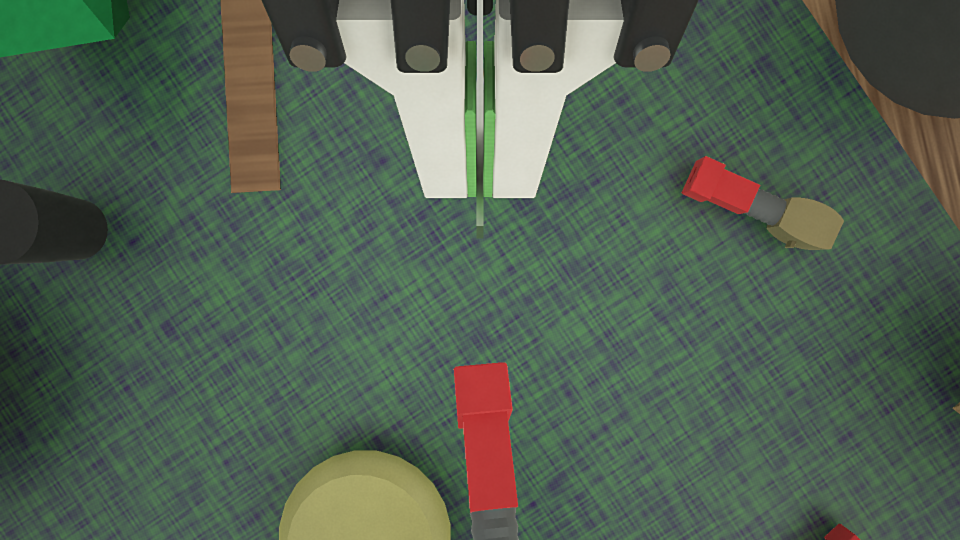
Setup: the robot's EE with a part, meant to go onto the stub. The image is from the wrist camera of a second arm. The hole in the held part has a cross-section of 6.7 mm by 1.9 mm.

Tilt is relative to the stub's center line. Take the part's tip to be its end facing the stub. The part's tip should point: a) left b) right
b

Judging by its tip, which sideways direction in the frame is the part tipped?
Left

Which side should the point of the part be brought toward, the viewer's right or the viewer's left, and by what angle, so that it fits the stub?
The viewer's right, 6°

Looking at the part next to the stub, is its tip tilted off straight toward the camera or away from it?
Its tip is tilted off away from the camera.

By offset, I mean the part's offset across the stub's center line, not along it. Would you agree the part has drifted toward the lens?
No

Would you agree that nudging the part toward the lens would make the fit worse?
No

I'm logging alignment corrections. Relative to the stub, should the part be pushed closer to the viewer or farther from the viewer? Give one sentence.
It should be pushed closer to the viewer.
